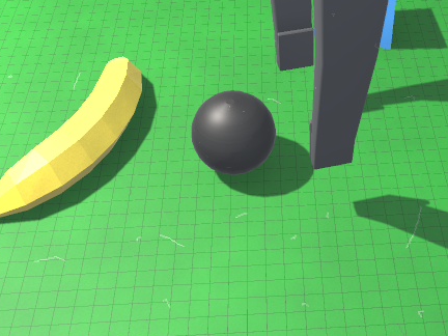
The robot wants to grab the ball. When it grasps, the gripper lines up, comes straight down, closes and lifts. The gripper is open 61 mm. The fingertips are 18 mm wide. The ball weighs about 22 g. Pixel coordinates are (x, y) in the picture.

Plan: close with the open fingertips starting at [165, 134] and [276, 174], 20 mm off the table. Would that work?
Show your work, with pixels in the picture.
Way in: clear.
The fingers overlap it by 20 mm from their tips.
Width at the pads: 38 mm
Once gripped, the pads press on it about 20° from head-on.
Weight: about 22 g
Center of mass: [233, 132], 13 mm horizontally from the middle of where it's gripped
The pads can hold that.
Answer: Yes
